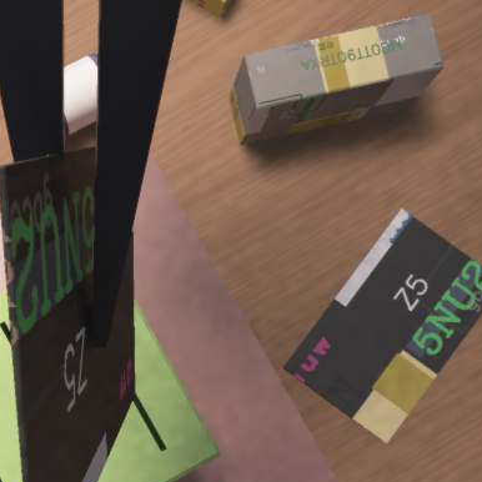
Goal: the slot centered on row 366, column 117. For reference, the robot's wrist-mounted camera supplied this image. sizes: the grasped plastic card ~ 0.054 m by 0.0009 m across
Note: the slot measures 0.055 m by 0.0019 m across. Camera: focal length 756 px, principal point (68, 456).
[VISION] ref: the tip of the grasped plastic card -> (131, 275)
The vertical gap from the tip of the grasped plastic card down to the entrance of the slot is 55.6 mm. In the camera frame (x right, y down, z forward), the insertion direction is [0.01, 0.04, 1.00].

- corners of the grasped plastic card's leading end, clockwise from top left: (127, 146), (132, 146), (135, 388), (131, 388)
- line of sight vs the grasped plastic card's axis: 14 degrees
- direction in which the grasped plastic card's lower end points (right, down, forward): [0.22, -0.40, 0.89]
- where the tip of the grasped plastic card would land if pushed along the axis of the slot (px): (118, 329)
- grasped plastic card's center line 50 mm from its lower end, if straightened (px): (155, 180)
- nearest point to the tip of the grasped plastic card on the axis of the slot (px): (130, 325)
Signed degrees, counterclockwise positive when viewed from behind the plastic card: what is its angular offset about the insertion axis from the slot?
-29
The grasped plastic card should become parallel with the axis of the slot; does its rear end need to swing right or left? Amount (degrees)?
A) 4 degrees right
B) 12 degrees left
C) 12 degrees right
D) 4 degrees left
C
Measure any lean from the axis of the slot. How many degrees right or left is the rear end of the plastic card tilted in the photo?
12° left.
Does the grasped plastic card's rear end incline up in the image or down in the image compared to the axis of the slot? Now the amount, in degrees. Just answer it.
down, 26 degrees
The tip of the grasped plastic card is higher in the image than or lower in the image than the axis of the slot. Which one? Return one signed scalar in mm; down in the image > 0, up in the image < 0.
-10.8
